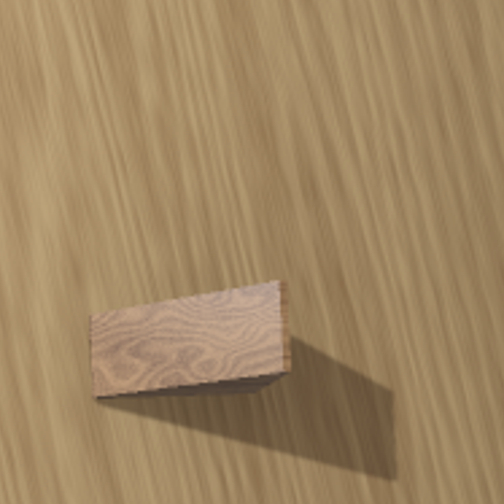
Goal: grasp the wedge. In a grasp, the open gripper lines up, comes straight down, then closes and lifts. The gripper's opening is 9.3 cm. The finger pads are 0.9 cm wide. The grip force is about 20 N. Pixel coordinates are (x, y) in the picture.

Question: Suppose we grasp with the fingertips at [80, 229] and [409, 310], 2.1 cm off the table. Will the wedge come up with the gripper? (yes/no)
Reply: no
